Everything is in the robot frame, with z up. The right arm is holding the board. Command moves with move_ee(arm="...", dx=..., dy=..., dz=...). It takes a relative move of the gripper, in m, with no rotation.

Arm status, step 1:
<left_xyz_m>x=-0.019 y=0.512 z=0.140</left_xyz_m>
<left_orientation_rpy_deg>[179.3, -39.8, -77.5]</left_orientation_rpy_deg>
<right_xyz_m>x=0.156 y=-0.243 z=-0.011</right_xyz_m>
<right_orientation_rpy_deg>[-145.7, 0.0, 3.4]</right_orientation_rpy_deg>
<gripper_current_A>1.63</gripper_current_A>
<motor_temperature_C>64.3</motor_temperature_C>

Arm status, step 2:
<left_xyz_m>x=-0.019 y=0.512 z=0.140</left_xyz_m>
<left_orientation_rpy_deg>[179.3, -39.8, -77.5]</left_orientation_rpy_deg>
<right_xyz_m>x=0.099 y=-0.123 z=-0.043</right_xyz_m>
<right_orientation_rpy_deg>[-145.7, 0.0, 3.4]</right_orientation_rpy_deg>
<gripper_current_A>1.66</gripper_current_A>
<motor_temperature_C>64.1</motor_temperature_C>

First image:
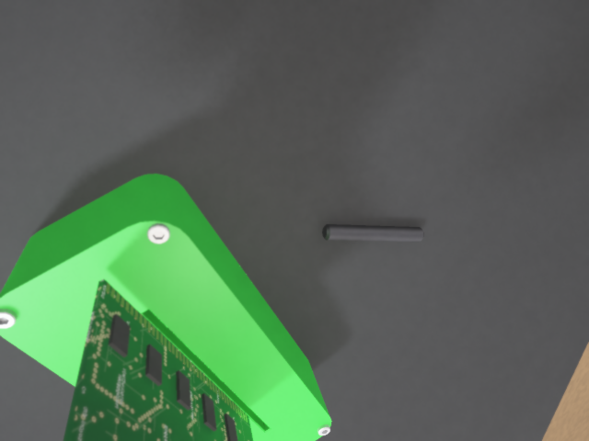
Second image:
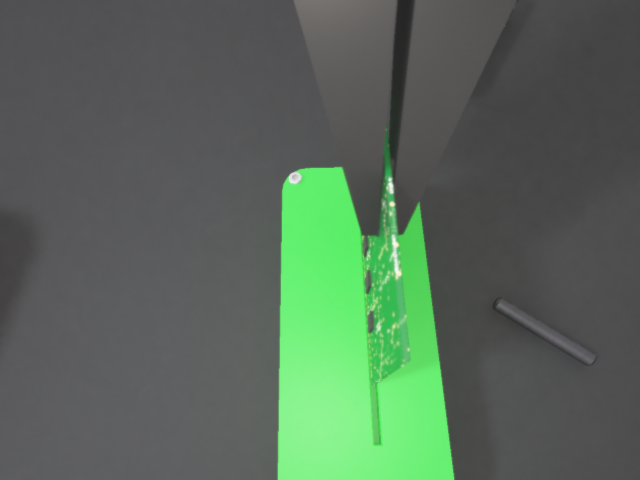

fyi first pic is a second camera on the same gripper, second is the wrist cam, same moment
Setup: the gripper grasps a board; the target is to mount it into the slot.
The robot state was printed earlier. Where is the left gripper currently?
x=-0.019 y=0.512 z=0.140
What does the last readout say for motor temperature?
64.1 C
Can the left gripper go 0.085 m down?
move_ee(arm="left", dx=0.000, dy=0.000, dz=-0.085)
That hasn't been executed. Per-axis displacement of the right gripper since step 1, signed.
x=-0.057 y=0.120 z=-0.032
